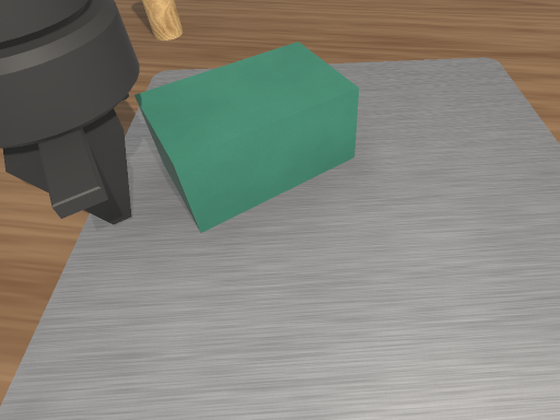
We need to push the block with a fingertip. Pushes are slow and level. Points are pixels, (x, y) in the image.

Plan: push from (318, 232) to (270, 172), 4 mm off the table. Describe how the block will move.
It slides along with almost no turn.
